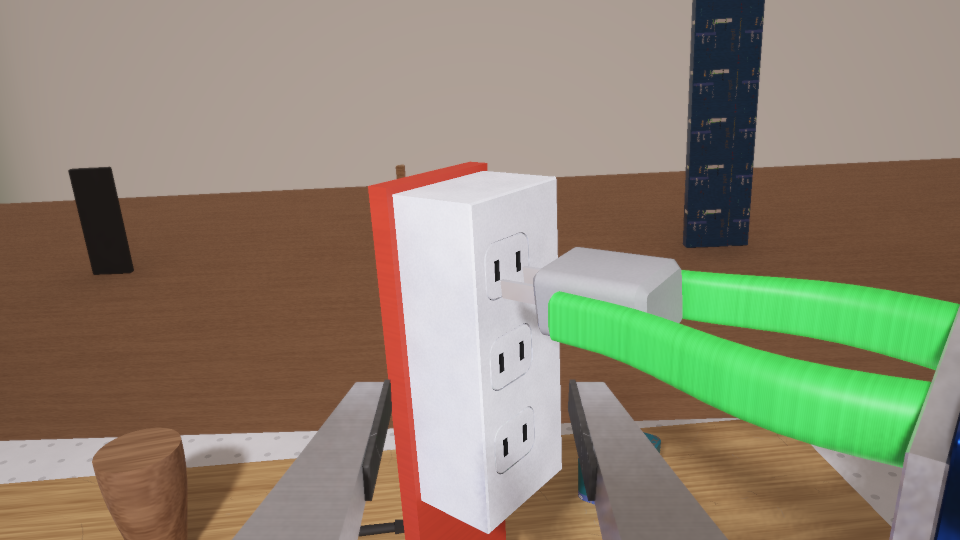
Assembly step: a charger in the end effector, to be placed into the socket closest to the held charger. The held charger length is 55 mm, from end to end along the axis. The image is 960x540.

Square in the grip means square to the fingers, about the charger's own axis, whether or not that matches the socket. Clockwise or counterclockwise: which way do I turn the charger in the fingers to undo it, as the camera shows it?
clockwise
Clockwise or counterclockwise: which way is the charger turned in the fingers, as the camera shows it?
counterclockwise
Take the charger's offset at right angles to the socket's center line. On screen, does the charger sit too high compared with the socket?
No
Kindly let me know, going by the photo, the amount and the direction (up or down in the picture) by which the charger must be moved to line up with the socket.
Up, 5.0 mm
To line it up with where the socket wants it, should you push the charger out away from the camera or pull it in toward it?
Push out
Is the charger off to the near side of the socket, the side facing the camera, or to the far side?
near
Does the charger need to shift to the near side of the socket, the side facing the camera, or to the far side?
far
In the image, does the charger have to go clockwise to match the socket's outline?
Yes.
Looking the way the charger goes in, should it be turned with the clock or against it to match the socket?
With it
